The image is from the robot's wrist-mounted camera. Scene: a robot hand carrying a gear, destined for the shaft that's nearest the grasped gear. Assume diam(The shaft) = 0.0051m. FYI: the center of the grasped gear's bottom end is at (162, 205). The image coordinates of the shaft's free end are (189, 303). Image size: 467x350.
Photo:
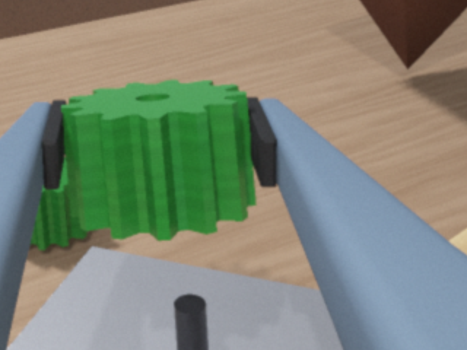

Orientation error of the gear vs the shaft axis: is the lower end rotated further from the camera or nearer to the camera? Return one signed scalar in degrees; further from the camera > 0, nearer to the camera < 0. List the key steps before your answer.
If it were straight, the gear would be seen about 62° from end-on
It's seen about 71° from end-on
Its rear end leans 71 - 62 = 9° further from the camera, so its lower end points nearer to the camera
Final answer: -9
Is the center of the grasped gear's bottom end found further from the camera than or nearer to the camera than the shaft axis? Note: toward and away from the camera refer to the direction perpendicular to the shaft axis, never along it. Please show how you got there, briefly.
Lower end at (162, 205), shaft at (189, 303)
Gap along the axis ≈ 17.4 mm
Pushed straight on, it lands at (169, 309)
Its miss has a component of 4.8 px nearer to the camera
Scale that way ≈ 3.99 px/mm
Offset = 4.8 / 3.99 = 1.2 mm
Final answer: nearer
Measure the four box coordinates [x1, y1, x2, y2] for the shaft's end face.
[173, 294, 206, 313]
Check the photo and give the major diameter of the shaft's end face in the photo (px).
32
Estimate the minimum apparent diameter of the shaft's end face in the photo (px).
20
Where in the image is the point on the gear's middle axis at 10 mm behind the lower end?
(156, 140)
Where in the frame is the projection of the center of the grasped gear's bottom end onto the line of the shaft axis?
(183, 201)
